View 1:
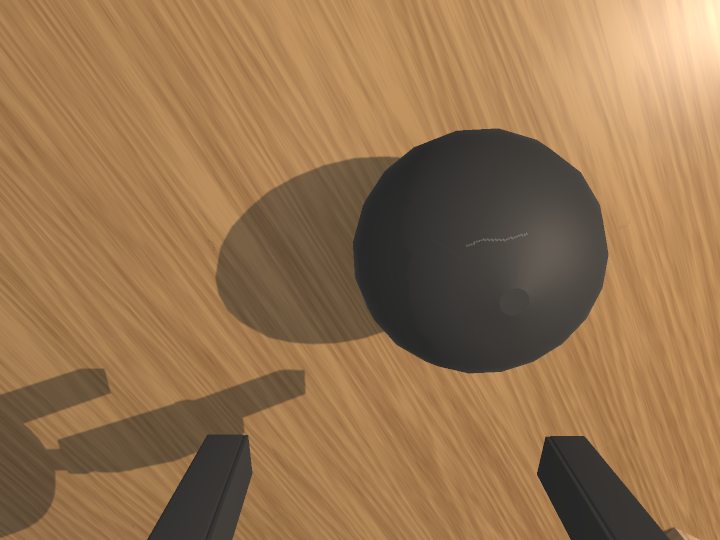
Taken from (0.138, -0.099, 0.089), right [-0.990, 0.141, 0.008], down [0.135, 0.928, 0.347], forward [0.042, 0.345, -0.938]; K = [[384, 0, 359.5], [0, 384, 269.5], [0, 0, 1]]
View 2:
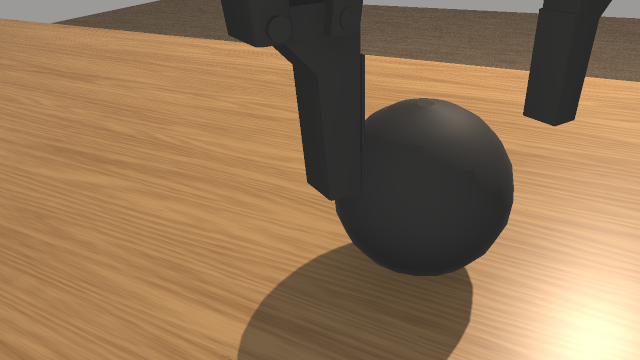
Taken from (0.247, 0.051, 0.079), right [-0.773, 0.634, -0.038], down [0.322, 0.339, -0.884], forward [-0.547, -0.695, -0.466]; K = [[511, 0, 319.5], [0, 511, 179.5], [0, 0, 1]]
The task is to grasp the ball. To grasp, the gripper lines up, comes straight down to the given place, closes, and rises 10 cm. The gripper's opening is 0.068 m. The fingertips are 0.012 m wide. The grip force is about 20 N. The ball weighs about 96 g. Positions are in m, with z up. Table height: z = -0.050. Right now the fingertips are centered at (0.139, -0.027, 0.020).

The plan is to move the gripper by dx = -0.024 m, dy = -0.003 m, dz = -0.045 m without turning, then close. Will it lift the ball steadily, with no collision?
No

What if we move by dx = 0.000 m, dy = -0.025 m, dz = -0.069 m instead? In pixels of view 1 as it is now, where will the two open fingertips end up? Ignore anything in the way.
(282, 260) and (460, 261)

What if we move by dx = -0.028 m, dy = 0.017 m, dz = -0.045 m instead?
(370, 379) and (560, 381)
